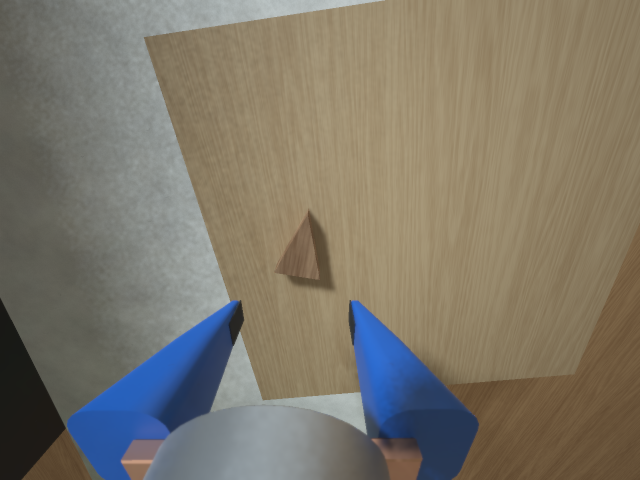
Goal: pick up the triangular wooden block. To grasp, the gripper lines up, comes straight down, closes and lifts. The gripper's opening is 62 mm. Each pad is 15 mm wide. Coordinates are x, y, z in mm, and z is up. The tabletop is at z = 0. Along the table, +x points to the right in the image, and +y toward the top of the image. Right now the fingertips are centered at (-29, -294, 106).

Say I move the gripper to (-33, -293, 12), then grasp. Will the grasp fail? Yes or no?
No
